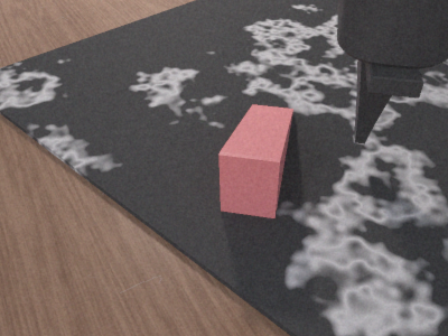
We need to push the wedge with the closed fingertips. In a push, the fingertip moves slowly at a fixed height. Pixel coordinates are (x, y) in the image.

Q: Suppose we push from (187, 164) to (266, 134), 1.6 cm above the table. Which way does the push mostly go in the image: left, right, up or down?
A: right

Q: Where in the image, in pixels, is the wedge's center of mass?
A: (259, 152)

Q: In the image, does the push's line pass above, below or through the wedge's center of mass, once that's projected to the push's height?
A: Through it

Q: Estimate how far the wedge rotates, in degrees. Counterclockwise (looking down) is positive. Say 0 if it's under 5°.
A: 0
